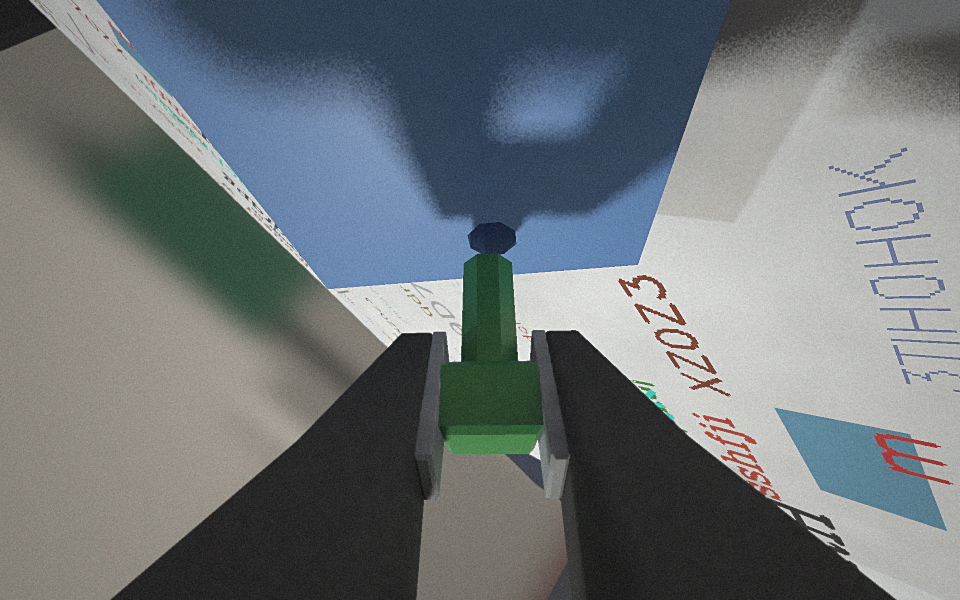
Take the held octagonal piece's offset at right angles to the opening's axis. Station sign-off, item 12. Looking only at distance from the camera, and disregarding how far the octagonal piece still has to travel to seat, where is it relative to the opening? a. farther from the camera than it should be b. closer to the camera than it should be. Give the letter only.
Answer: b
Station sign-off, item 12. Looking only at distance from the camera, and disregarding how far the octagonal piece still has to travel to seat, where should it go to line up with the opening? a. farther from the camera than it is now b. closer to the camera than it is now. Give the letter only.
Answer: a
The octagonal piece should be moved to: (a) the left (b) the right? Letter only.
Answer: b
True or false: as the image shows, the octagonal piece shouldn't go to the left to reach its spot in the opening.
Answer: True
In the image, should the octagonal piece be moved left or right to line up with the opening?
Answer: Right
